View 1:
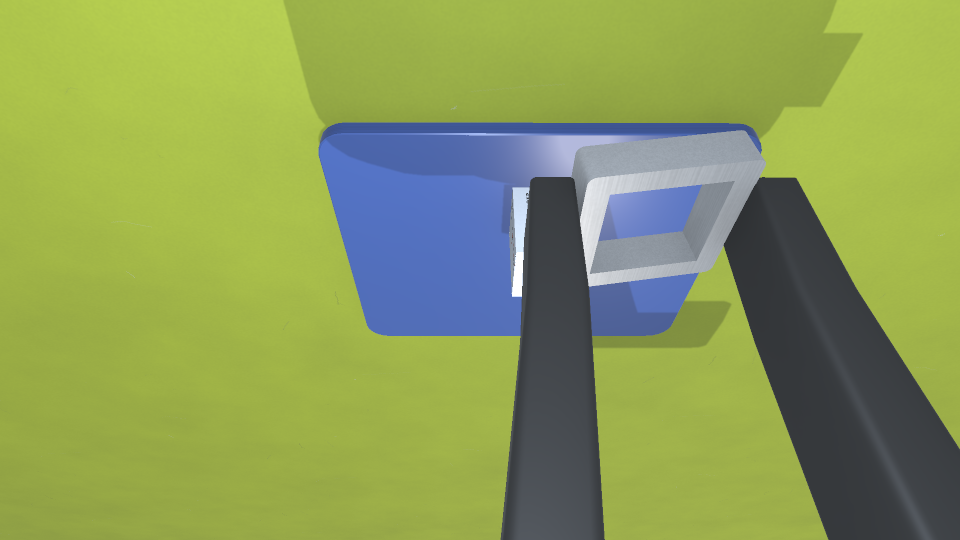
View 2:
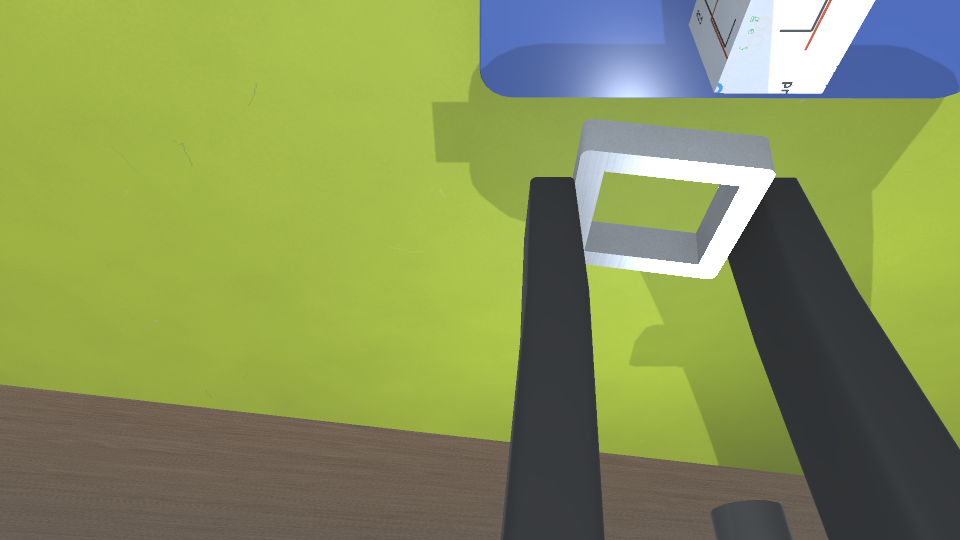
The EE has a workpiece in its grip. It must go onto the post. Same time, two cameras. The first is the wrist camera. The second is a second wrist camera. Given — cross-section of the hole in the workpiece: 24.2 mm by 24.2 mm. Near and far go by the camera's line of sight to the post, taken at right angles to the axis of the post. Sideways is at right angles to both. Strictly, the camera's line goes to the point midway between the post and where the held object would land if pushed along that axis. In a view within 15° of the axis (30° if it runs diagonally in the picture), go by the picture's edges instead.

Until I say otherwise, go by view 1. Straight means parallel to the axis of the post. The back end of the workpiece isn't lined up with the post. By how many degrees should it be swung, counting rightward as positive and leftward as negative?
-9°

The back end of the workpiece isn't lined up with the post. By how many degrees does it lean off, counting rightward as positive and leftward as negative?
+9°

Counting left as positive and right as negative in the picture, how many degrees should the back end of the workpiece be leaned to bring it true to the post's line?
9°

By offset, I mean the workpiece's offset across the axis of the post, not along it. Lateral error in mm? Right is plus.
23 mm

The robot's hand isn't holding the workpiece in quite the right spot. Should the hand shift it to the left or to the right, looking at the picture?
It should shift it to the left.

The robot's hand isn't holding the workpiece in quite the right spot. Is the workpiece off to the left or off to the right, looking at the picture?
It's off to the right.

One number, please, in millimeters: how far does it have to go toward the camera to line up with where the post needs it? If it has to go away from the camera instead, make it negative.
-27 mm

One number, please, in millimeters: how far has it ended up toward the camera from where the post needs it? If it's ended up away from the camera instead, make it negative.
+27 mm

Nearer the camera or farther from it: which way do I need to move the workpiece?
Farther from it.
